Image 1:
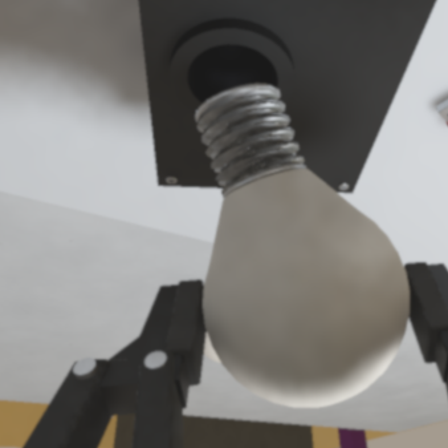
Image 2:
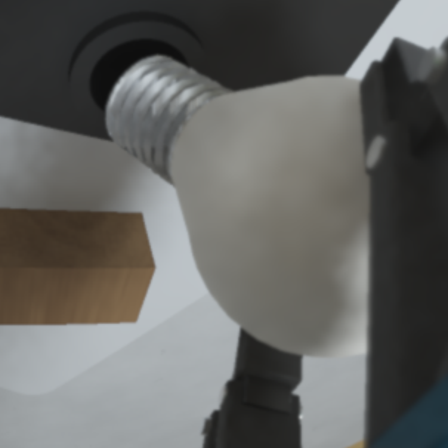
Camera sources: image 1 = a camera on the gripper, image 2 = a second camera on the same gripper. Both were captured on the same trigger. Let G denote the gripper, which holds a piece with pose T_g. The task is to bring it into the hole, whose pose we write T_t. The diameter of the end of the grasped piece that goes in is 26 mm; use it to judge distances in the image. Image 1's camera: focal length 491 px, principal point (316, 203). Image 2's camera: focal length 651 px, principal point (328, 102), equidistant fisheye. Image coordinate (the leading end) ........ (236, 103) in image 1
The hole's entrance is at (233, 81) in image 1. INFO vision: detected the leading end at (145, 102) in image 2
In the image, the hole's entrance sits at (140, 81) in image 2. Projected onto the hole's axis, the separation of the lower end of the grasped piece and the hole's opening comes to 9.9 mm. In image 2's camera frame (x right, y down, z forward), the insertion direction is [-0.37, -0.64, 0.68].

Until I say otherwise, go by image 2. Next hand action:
Tilt the piece's tail end 29.2 degrees left and 4.6 degrees to the far side, pivoting on its leading end. Shift the piece 1.0 mm to the far side. Then guide it straight in.
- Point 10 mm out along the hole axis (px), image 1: (233, 105)
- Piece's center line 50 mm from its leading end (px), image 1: (295, 267)
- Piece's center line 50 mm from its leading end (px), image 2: (296, 196)
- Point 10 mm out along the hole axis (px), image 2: (146, 106)
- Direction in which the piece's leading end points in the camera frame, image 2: [-0.77, -0.38, 0.51]
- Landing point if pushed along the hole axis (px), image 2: (139, 78)
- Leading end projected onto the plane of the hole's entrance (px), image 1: (236, 80)
